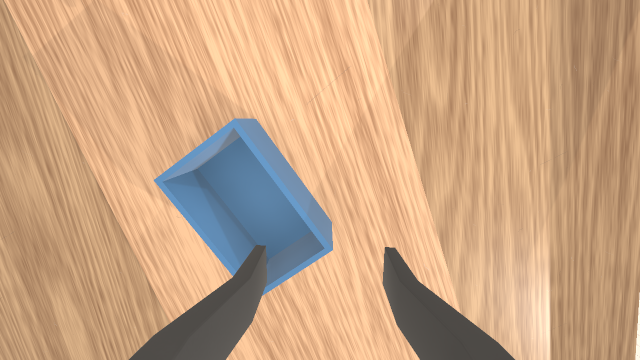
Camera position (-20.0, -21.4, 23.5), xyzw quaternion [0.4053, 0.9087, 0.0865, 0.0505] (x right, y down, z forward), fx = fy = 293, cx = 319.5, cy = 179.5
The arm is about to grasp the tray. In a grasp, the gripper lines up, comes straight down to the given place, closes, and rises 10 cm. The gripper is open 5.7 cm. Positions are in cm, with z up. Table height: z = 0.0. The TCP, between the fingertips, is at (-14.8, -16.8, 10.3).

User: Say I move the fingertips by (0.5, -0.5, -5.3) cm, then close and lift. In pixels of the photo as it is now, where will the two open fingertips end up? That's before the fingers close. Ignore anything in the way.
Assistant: (271, 226) and (357, 227)

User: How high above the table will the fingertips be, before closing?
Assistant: 5.0 cm

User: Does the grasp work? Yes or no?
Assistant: Yes
